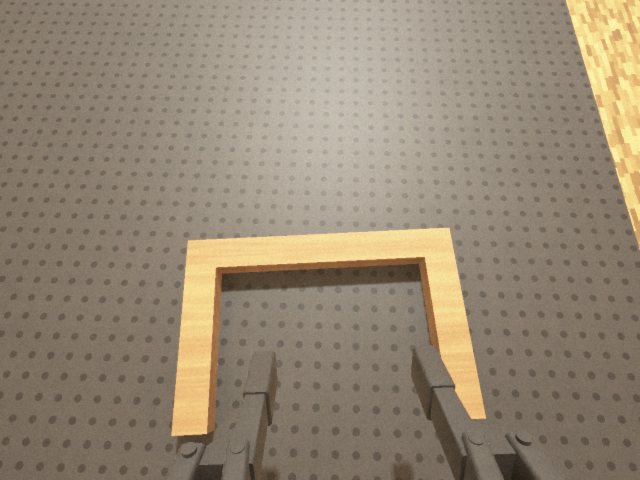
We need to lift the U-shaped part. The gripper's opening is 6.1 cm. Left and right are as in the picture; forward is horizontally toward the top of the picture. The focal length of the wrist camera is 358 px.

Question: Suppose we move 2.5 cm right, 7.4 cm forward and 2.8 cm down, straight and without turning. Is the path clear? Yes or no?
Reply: Yes
